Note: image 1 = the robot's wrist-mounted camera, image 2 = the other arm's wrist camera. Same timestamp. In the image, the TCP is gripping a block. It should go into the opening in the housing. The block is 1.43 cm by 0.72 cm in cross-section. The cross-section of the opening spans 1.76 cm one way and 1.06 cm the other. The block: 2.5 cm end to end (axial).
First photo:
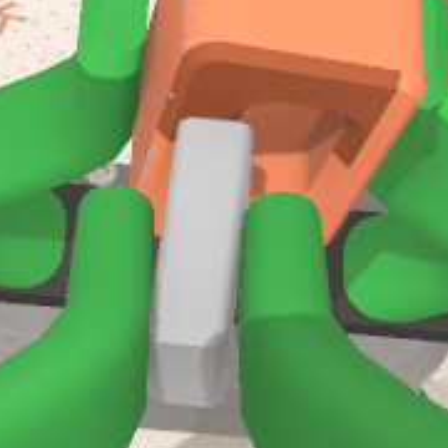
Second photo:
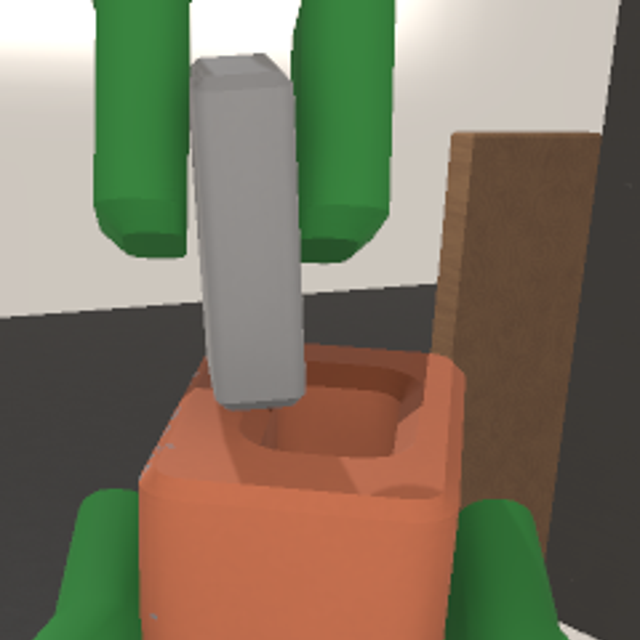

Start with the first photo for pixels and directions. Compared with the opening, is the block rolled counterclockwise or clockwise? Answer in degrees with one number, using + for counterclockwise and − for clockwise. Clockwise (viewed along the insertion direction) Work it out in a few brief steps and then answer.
Across its tip, its midline runs from (189, 154) to (242, 159)
Matched to the opening, that would run from (190, 150) to (241, 162)
So it's rolled about 13° counterclockwise
=> 13
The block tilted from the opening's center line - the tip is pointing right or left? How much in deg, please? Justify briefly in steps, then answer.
Tip at (216, 156)
20 mm back along its center line: (191, 329)
If it were straight, that would be at (210, 335)
The difference has a component of 18.5 px left
At about 10.64 px/mm, that's 18.5 / 10.64 = 1.7 mm
Its back end leans asin(1.7 / 20) = 5° that way, so its tip points right
=> right, 5°
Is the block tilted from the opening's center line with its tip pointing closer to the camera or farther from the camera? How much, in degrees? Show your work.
Tip at (216, 156)
20 mm back along its center line: (191, 329)
If it were straight, that would be at (210, 335)
The difference has a component of 4.1 px closer to the camera
At about 4.7 px/mm, that's 4.1 / 4.7 = 0.9 mm
Its back end leans asin(0.9 / 20) = 3° that way, so its tip points farther from the camera
=> farther, 3°
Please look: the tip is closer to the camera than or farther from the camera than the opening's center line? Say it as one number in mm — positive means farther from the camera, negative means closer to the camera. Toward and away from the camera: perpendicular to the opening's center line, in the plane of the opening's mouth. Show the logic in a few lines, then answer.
The first photo: tip at (216, 156), opening at (277, 166)
The second photo: tip at (254, 384), opening at (334, 405)
Let g be the gap along the axis, d the offset away from the first photo's camera, and s the offset to the right in the first photo
s ≈ -6.3 mm
In the first photo it looks -0.9 mm out along the axis: 0.83 g + 0.55 d + 0.02 s = -0.9
In the second photo it looks 1.4 mm out along the axis: 0.93 g - 0.35 d + 0.06 s = 1.4
Solving: g = 0.9 mm, d = -2.7 mm
=> -2.7
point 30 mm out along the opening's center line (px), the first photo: (275, 438)
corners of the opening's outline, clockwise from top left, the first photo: (250, 108), (355, 125), (302, 216), (207, 202)
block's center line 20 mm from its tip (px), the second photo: (240, 132)
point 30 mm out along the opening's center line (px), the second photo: (361, 9)
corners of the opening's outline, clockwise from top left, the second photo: (283, 365), (404, 375), (392, 452), (254, 440)
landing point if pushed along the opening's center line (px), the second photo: (254, 394)
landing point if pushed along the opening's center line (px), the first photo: (216, 150)
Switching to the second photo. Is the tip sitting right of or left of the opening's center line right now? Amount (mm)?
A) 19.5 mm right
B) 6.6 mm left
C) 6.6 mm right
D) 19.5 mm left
B
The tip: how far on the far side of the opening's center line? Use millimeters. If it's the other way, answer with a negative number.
1.9
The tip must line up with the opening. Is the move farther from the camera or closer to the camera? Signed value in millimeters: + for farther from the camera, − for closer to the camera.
-1.9
